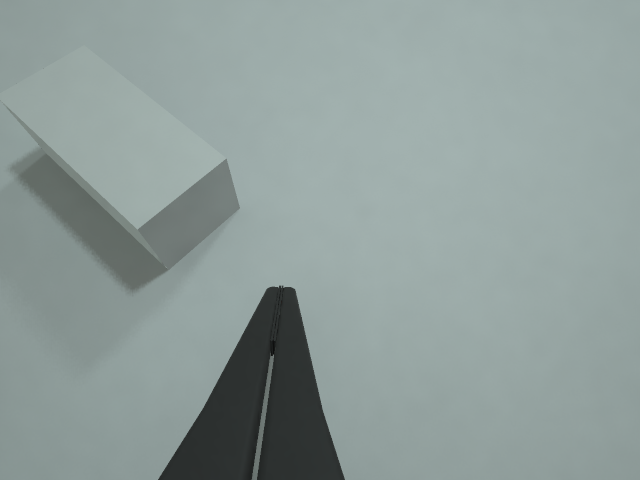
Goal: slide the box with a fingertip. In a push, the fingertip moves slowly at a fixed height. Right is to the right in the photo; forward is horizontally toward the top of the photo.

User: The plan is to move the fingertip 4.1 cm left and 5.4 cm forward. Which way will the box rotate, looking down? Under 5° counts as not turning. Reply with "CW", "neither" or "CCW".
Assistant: CCW
